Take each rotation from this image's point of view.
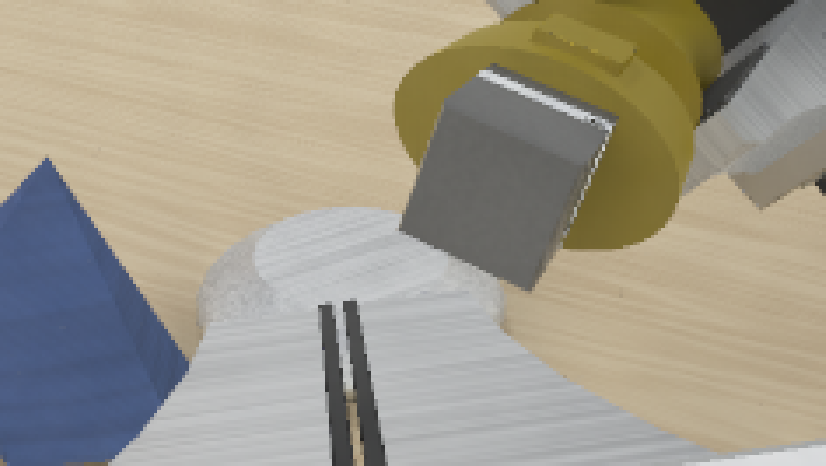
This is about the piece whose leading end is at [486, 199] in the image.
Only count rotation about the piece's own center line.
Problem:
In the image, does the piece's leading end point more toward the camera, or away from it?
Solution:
Toward

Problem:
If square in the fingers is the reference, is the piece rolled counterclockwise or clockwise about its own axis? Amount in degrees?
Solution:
Counterclockwise, 26°

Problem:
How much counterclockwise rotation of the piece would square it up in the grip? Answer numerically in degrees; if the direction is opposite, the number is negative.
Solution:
-26
